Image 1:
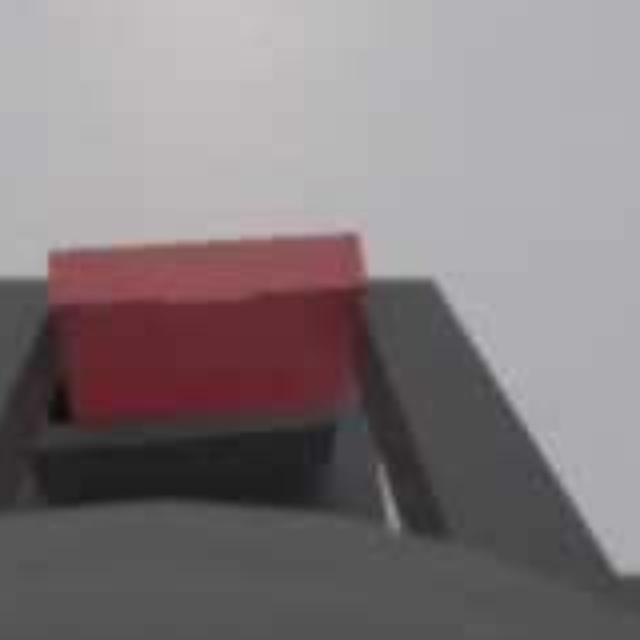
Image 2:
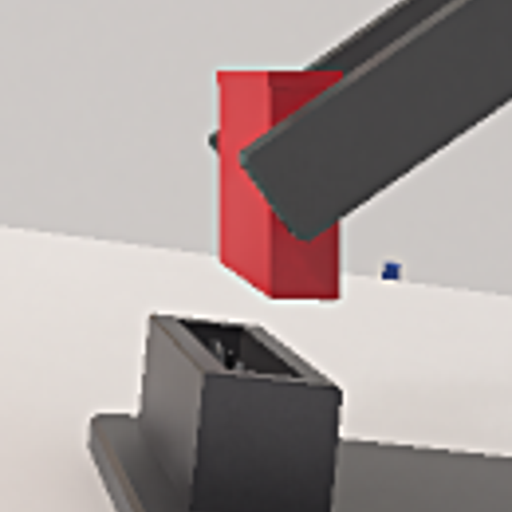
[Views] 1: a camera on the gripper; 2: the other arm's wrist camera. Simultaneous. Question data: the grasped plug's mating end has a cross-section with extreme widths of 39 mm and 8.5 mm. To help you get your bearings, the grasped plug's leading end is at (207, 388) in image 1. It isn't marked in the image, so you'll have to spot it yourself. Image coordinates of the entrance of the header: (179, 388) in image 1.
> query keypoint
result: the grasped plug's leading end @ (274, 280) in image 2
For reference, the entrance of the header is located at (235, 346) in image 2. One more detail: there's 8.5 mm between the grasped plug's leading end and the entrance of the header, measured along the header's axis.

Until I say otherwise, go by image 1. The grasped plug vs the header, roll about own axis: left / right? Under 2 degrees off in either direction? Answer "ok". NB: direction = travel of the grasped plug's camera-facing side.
ok
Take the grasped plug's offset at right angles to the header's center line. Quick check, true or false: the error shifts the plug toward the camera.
True
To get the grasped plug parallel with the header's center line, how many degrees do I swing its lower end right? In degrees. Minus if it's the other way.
0
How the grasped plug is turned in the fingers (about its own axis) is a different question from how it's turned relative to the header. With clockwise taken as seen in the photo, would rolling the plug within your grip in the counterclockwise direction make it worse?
Yes
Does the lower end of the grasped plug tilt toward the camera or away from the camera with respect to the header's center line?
toward
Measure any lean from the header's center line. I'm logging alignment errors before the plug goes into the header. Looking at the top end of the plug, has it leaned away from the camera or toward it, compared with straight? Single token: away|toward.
away
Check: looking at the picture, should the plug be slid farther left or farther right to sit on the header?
Farther left
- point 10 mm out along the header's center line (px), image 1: (177, 355)
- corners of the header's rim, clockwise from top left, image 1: (47, 372), (304, 351), (312, 404), (48, 426)
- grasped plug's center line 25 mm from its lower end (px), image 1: (206, 280)
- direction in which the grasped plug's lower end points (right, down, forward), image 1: [0.00, 0.64, 0.77]
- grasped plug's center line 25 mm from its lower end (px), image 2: (274, 90)
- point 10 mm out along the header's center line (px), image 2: (243, 268)
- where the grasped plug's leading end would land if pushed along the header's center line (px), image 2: (267, 345)
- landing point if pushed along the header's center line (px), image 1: (207, 414)
